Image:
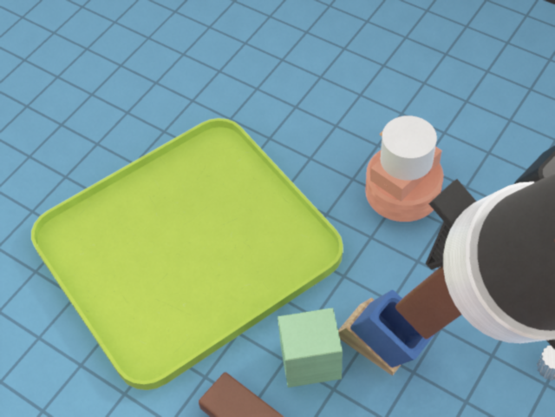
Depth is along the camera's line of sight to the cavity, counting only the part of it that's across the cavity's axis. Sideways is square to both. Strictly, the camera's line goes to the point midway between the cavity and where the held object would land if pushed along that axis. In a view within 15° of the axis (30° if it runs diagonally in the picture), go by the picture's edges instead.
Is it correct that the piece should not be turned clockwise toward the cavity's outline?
Yes
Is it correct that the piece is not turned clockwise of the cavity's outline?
No
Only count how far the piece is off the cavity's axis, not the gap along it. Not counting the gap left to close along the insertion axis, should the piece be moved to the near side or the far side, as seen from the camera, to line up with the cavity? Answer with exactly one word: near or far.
far
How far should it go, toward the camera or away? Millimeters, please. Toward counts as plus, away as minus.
-3.4 mm
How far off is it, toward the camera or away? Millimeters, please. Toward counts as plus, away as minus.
+3.4 mm
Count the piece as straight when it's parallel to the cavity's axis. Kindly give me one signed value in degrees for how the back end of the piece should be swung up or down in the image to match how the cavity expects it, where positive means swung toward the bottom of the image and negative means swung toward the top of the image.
+7°
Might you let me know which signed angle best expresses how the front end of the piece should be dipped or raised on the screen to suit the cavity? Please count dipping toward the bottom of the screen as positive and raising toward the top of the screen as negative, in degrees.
-7°
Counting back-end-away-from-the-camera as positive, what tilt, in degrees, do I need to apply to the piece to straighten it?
-9 degrees
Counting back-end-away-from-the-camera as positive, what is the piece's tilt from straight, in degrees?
9 degrees
